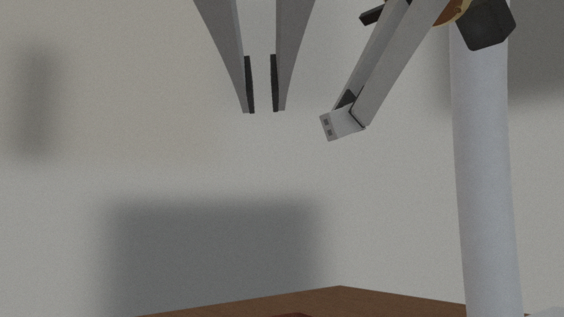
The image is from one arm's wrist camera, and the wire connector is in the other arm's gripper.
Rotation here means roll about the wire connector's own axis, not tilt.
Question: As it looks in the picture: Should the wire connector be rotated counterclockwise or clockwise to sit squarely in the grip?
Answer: Clockwise
